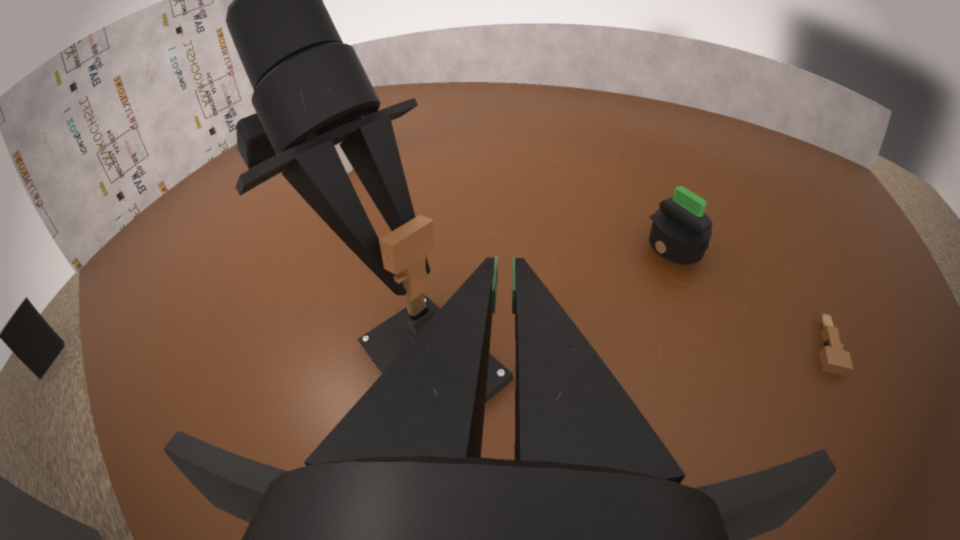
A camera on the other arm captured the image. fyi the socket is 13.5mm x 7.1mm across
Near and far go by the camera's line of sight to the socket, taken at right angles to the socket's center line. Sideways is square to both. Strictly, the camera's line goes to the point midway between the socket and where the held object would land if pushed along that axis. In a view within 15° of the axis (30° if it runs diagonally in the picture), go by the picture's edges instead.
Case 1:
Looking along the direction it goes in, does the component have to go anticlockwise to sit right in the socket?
No
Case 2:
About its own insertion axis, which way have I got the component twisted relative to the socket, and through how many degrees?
Counterclockwise, through 15 degrees.
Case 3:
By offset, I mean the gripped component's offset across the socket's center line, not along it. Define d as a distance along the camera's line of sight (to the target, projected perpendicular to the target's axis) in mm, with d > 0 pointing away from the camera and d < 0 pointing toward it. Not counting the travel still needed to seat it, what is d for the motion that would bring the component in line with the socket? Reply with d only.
-2.0
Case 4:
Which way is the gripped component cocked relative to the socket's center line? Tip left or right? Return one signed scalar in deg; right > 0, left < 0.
-8
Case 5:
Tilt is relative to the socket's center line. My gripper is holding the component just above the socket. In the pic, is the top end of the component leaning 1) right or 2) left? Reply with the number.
1
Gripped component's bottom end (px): (416,309)
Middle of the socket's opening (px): (419,313)
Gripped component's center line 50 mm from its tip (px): (408,245)
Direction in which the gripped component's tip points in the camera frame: [-0.03, 0.79, 0.62]
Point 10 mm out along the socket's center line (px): (415,303)
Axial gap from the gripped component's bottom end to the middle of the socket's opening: 0.20 cm
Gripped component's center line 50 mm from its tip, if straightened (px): (396,250)
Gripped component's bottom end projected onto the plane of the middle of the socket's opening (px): (417,311)
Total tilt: 8 deg
